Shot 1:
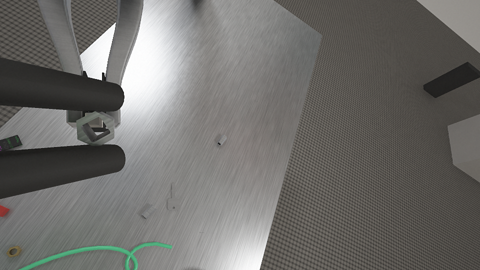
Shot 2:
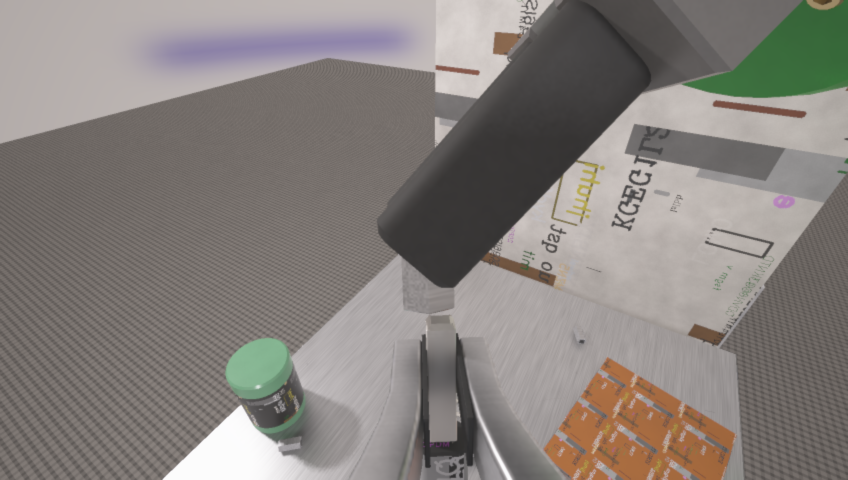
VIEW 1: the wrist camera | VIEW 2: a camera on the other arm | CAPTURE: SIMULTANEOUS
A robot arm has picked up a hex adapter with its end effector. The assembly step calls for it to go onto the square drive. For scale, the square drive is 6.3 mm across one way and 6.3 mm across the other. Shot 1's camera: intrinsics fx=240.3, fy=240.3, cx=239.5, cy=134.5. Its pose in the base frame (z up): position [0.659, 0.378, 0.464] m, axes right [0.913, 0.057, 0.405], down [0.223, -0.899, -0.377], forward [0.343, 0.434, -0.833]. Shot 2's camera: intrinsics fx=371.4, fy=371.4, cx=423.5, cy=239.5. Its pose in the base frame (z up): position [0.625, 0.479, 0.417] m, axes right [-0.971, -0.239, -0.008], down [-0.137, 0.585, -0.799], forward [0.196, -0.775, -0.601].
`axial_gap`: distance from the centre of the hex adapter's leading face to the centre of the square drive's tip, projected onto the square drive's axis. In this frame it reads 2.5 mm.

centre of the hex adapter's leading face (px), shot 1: (99, 125)
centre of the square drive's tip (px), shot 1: (93, 120)
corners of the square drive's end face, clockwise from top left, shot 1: (86, 113), (100, 114), (100, 126), (86, 126)
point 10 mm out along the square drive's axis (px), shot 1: (91, 119)
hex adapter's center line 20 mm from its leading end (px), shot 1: (96, 129)
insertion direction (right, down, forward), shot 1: [-0.46, -0.03, 0.89]
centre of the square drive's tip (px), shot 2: (440, 319)
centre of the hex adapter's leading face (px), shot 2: (428, 305)
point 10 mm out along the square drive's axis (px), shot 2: (439, 276)
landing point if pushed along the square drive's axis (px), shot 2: (428, 315)
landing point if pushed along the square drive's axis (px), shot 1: (100, 125)
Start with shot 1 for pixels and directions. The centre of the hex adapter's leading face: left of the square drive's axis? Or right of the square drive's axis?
right
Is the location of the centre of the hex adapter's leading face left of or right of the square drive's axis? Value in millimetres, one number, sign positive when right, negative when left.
2.5
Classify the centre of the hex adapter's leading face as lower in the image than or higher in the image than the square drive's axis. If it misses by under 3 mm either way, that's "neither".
neither
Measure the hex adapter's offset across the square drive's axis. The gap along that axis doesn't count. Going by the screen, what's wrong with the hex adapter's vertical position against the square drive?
It's low
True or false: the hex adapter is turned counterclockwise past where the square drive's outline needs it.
True
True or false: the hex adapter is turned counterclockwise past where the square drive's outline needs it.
True
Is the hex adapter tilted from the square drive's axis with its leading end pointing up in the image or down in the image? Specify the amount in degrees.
up, 5°
